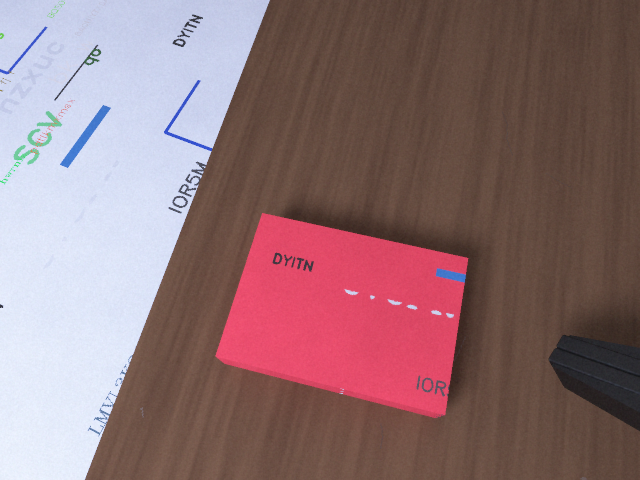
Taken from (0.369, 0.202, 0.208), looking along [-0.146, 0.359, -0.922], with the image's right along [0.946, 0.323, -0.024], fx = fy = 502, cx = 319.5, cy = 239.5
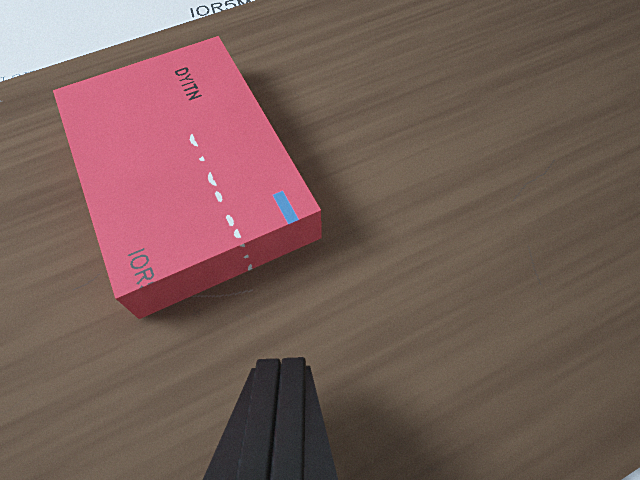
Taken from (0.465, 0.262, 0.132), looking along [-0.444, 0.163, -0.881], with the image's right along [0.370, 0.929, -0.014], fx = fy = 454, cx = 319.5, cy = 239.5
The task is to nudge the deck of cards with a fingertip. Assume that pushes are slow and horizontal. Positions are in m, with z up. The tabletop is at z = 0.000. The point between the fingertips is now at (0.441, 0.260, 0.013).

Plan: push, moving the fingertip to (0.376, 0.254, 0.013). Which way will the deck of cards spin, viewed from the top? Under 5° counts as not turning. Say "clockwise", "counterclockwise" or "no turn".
no turn
